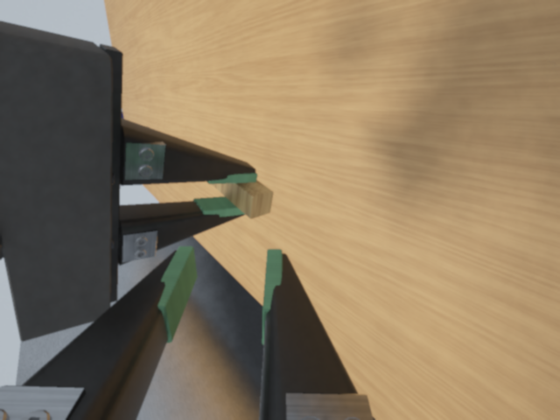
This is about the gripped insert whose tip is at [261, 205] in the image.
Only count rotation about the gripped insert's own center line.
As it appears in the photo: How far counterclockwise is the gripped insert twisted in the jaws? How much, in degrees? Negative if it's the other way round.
8

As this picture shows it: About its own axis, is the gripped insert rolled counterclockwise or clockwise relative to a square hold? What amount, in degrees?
8 deg counterclockwise

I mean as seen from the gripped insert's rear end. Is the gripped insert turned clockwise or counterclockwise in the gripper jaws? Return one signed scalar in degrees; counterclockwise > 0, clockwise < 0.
-8

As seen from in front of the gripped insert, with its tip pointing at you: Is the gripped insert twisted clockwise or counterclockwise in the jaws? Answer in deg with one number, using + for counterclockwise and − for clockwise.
8
